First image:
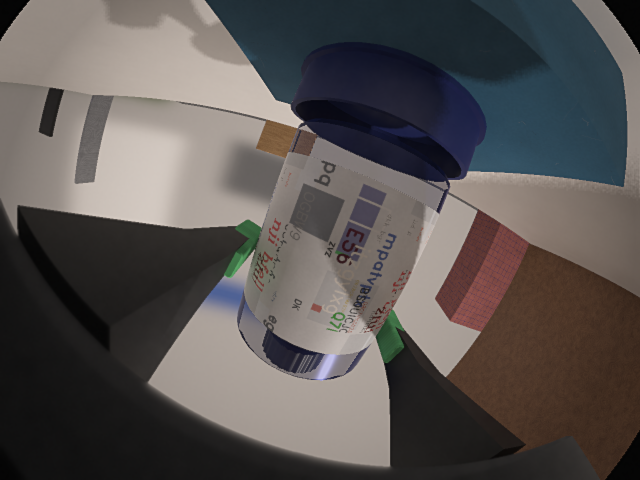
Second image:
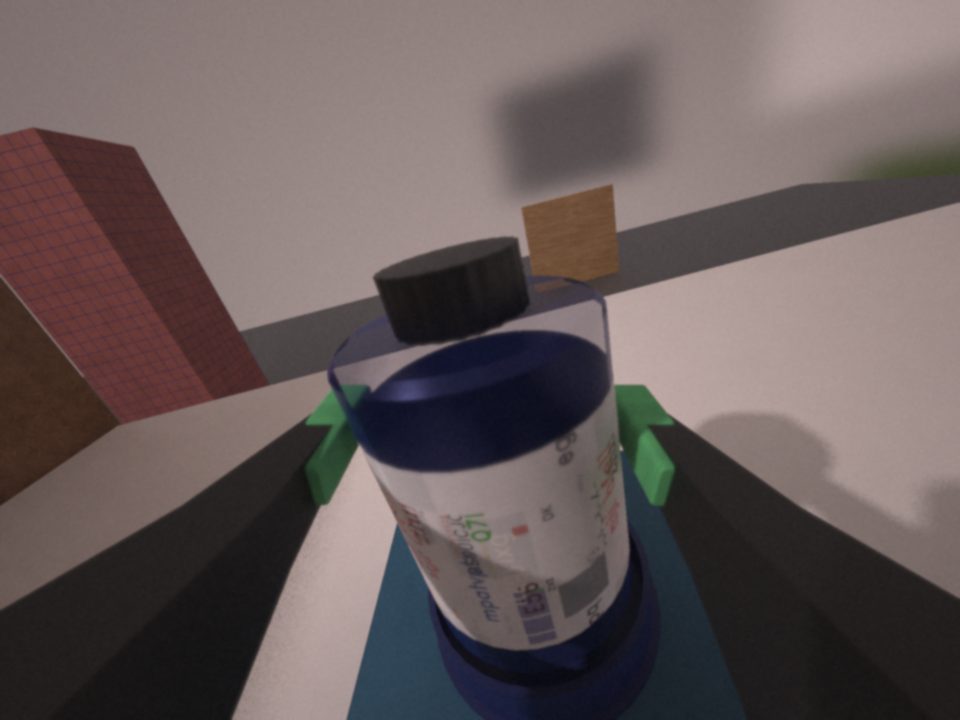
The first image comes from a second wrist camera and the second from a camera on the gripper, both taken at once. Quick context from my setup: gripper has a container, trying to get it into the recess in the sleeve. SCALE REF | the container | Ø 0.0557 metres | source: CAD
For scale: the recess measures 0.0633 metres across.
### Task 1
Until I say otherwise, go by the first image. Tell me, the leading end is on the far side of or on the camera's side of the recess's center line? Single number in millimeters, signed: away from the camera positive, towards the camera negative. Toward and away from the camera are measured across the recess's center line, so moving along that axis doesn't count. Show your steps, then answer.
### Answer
The first image: leading end at x=376, y=151, recess at x=377, y=142
The second image: leading end at x=530, y=561, recess at x=532, y=560
Let g be the gap along the axis, d the offset away from the first image's camera, and s the offset to the right in the first image
s ≈ 0.8 mm
In the first image it looks 3.4 mm out along the axis: 0.97 g + 0.22 d = 3.4
In the second image it looks -0.3 mm out along the axis: 0.59 g + 0.81 d - 0.04 s = -0.3
Solving: g = 4.3 mm, d = -3.5 mm
Answer: -3.5

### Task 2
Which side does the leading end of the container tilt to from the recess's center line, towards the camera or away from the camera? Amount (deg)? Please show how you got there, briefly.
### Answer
If it were straight, the container would be seen about 79° from end-on
It's seen about 79° from end-on
Its tail end leans 79 - 79 = 0°
Answer: 0 degrees

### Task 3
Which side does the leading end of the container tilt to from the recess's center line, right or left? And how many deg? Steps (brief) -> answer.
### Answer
Leading end at x=376, y=151
50 mm back along its center line: x=324, y=277
If it were straight, that would be at x=324, y=277
The difference has a component of 0.1 px right
At about 2.62 px/mm, that's 0.1 / 2.62 = 0.0 mm
Its tail end leans asin(0.0 / 50) = 0° that way
Answer: 0 degrees
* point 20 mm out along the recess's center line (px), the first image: x=357, y=191
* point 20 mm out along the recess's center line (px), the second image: x=520, y=515
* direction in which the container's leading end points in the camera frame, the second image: [0.23, 0.87, 0.43]
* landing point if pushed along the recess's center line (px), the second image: x=533, y=571
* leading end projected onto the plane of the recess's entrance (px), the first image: x=380, y=141

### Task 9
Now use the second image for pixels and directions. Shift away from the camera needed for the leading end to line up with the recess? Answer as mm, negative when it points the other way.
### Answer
3.5

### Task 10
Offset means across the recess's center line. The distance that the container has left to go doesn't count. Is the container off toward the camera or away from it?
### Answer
toward
